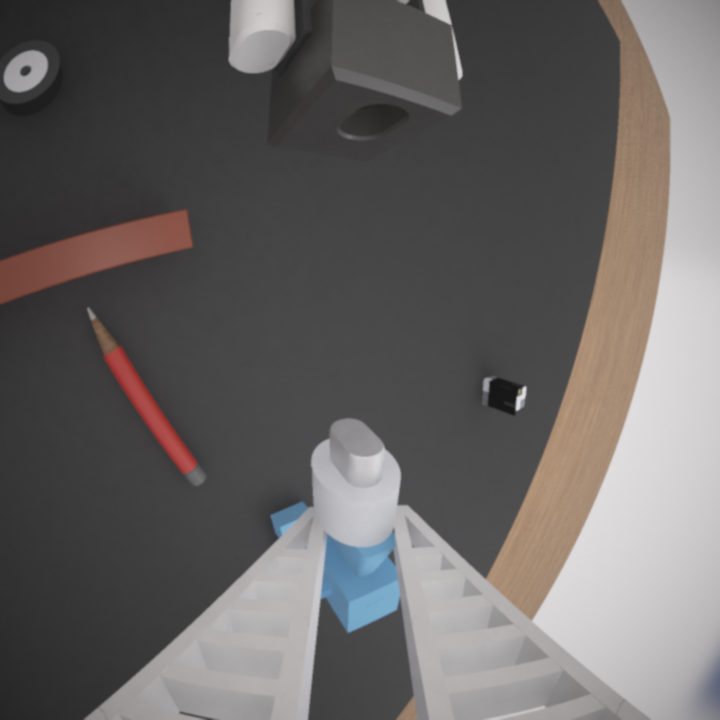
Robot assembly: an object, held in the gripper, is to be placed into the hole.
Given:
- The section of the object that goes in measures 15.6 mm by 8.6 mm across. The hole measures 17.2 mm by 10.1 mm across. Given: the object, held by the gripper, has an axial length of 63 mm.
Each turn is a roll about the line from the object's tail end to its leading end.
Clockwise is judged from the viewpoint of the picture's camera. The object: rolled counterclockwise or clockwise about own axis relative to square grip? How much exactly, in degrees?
29° counterclockwise
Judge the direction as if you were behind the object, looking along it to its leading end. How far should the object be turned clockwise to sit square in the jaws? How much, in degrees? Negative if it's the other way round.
-29
